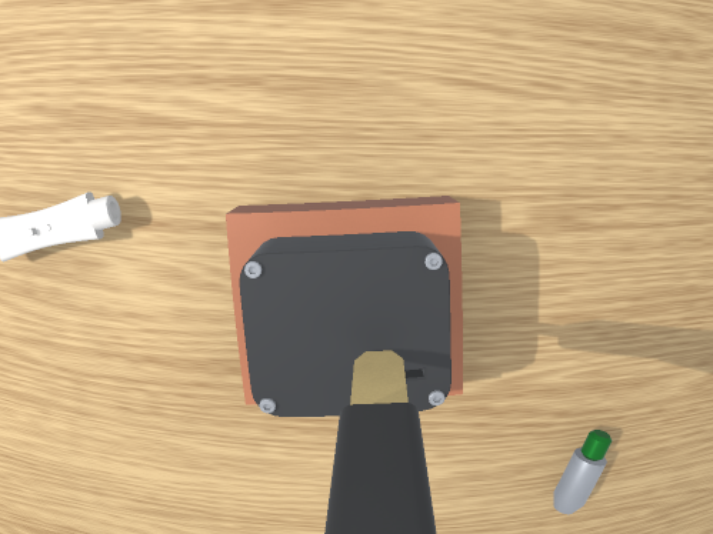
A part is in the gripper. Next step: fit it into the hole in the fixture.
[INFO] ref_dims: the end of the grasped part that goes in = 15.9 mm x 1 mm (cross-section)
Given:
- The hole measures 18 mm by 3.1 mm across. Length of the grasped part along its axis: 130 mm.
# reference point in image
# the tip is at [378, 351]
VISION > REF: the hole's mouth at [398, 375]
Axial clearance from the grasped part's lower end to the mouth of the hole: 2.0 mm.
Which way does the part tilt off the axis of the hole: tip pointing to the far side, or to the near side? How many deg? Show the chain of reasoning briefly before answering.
Tip at [378, 351]
50 mm back along its center line: [379, 426]
If it were straight, that would be at [387, 423]
The difference has a component of 1.5 px to the far side
At about 3.23 px/mm, that's 1.5 / 3.23 = 0.5 mm
Its tail end leans asin(0.5 / 50) = 1° that way, so its tip points to the near side
Answer: 1° to the near side
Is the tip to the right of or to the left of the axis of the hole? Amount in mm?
5.5 mm left
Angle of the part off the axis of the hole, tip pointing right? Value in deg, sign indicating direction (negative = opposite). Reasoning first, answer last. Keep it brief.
Tip at [378, 351]
50 mm back along its center line: [379, 426]
If it were straight, that would be at [387, 423]
The difference has a component of 8.6 px left
At about 3.92 px/mm, that's 8.6 / 3.92 = 2.2 mm
Its tail end leans asin(2.2 / 50) = 3° that way, so its tip points right
Answer: 3
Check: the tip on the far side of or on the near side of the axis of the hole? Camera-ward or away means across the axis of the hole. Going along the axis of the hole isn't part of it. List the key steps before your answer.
Tip at [378, 351], hole at [398, 375]
Gap along the axis ≈ 2.0 mm
Pushed straight in, it lands at [378, 349]
Its miss has a component of 29.1 px to the near side
Scale that way ≈ 2.56 px/mm
Offset = 29.1 / 2.56 = 11.4 mm
Answer: near side
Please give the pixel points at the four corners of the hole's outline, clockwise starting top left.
[372, 373], [424, 369], [424, 377], [373, 381]
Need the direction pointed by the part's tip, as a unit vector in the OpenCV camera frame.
[0.01, -0.01, 1.00]
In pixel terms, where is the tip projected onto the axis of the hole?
[399, 378]
